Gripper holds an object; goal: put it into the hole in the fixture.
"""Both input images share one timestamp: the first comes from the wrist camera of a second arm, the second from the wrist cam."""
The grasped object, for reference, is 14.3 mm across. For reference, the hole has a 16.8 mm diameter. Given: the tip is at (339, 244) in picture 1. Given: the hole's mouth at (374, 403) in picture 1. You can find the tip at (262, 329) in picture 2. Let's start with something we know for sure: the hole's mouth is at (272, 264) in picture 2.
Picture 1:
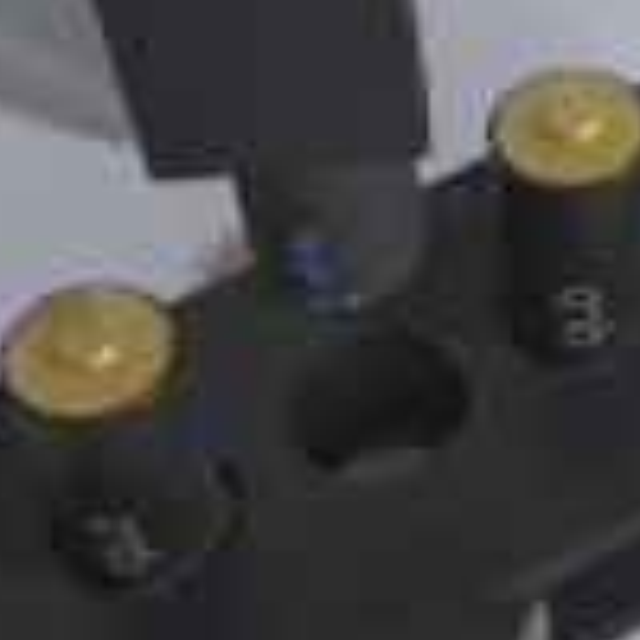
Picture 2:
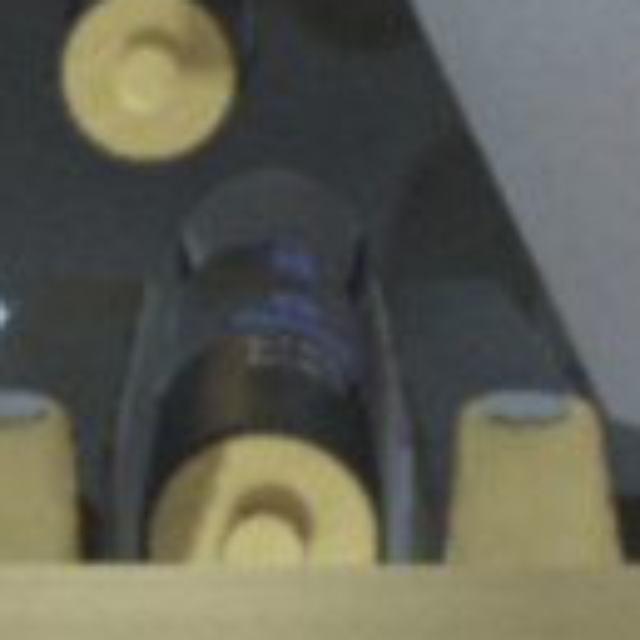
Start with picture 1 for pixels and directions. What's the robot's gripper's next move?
It's lined up and straight, so slide it straight in.
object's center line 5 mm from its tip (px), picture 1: (331, 203)
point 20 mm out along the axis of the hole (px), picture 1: (342, 257)
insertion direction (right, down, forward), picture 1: [0.00, 0.59, 0.81]
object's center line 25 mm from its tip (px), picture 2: (262, 421)
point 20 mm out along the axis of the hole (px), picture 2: (273, 320)
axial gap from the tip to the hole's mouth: 22.6 mm
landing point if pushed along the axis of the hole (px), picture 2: (263, 265)
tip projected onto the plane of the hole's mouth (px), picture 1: (375, 411)

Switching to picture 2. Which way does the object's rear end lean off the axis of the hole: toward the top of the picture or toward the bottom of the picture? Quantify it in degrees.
0°
